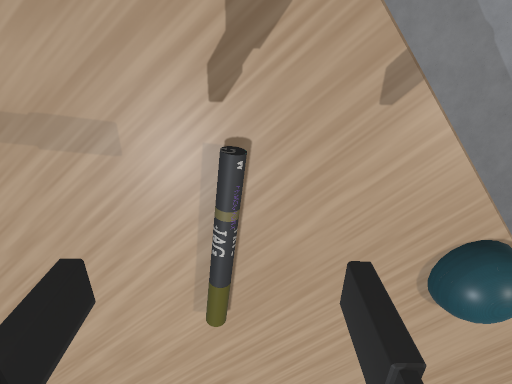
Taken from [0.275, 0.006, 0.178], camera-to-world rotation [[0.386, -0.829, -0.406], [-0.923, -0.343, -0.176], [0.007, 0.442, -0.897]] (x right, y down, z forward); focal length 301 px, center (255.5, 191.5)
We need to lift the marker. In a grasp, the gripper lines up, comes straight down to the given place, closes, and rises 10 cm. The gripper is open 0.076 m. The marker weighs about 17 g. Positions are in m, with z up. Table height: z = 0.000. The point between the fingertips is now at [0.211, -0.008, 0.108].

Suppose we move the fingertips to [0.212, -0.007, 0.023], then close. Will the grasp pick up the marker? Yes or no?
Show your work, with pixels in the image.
Open fingertips: [163, 170] and [301, 172]
Their height above the table: 0.023 m
Way in: clear.
Between the pads: nothing. They close 0.007 m short of it.
Answer: No

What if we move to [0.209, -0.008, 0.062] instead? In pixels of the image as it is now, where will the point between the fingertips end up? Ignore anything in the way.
[227, 209]

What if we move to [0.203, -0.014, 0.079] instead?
[232, 248]

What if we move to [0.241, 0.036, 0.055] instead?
[151, 99]

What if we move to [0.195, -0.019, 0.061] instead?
[238, 241]

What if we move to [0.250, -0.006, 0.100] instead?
[260, 156]

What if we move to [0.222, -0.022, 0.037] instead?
[265, 173]

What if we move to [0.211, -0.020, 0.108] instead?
[252, 292]
